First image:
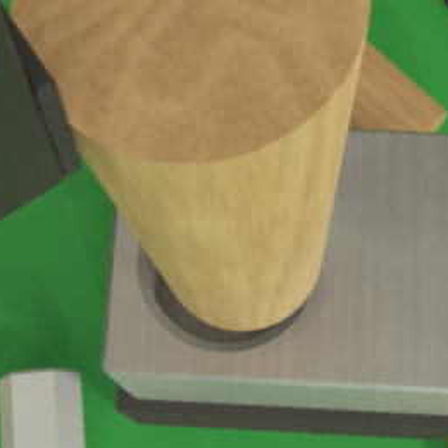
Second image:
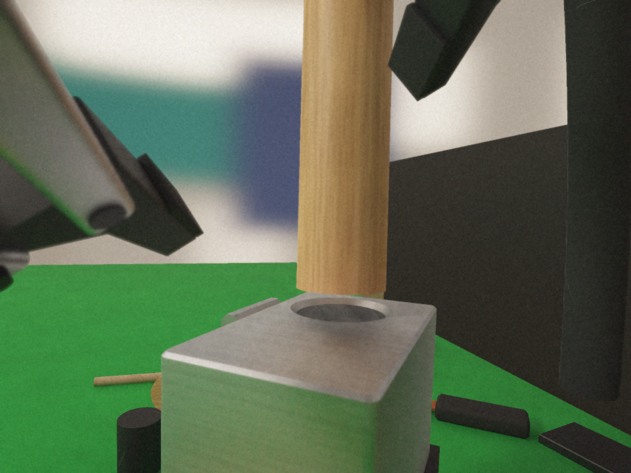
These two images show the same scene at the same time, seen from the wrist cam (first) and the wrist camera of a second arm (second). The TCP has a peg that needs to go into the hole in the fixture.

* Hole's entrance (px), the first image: [225, 263]
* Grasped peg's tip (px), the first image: [242, 251]
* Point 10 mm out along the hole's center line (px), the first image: [225, 251]
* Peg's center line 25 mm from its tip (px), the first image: [235, 219]
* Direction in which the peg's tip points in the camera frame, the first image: [0.06, 0.20, 0.98]
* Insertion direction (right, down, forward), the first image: [0.01, 0.22, 0.97]
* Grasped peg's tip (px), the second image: [340, 288]
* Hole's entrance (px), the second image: [341, 308]
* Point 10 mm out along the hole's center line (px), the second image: [342, 278]
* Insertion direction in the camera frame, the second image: [-0.03, 1.00, 0.07]
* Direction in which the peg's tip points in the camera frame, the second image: [-0.03, 1.00, 0.01]
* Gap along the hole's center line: 7.4 mm
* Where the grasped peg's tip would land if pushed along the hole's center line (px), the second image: [340, 310]
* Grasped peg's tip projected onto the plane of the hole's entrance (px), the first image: [241, 260]
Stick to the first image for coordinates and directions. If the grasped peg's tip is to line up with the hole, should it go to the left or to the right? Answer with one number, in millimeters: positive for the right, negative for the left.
-3.0
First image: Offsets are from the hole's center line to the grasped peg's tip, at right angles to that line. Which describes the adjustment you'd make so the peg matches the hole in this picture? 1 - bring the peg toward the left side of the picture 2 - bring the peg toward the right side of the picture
1
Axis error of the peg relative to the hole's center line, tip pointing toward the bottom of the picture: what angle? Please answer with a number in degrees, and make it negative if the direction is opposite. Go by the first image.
-1
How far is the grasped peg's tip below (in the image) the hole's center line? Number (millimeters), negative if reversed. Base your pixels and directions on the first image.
-0.6
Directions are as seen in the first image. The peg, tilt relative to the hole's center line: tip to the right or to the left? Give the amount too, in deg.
3 deg right
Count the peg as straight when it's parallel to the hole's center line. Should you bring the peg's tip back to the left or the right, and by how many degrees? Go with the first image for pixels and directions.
The left, 3°
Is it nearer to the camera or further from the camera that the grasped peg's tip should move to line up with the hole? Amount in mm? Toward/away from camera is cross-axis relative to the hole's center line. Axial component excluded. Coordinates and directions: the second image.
3.0 mm further
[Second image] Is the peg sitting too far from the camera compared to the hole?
No
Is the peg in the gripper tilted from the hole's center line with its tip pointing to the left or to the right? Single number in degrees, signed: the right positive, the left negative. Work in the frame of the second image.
0
